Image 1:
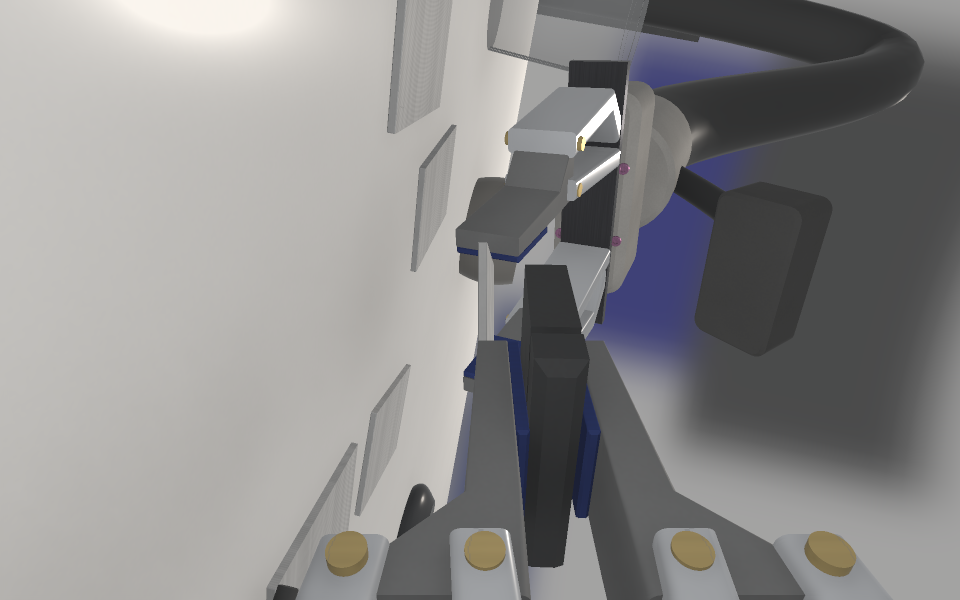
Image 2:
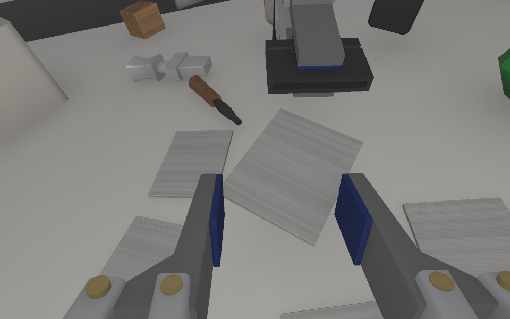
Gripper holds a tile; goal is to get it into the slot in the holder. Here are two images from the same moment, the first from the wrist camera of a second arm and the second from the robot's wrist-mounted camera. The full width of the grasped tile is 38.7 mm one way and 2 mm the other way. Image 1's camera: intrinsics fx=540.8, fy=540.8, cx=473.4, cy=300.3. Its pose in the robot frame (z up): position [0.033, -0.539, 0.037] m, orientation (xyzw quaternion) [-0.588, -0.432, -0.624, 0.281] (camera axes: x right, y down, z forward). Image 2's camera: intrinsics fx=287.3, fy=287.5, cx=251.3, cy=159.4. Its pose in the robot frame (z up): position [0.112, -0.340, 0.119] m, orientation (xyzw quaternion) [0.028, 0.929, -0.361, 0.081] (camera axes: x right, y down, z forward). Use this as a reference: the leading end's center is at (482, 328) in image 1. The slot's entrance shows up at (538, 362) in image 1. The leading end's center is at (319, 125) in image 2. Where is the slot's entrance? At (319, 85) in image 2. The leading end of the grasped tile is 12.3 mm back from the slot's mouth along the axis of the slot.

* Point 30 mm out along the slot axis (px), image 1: (531, 292)
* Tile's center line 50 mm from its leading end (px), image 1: (490, 326)
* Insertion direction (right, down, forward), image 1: [-0.04, 0.49, -0.87]
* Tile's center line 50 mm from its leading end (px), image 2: (264, 215)
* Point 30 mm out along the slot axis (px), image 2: (332, 139)
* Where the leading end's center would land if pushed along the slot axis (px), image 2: (315, 105)
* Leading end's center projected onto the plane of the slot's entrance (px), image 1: (480, 360)
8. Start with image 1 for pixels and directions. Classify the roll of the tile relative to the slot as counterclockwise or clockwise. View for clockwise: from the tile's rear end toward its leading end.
Clockwise
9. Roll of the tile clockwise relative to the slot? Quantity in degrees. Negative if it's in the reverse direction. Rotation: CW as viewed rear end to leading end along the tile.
+2
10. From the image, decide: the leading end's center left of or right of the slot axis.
Left
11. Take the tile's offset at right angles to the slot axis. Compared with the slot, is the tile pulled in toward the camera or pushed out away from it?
Pulled in
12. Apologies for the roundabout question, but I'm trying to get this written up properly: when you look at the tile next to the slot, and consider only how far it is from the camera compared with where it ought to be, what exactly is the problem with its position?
It's too close to the camera
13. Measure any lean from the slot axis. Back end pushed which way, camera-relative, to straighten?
Toward the camera.
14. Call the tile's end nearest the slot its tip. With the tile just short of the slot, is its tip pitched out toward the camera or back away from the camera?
Out toward the camera
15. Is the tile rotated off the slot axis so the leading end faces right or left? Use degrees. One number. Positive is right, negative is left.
0
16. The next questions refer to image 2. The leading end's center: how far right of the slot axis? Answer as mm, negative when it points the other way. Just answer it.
-3.4
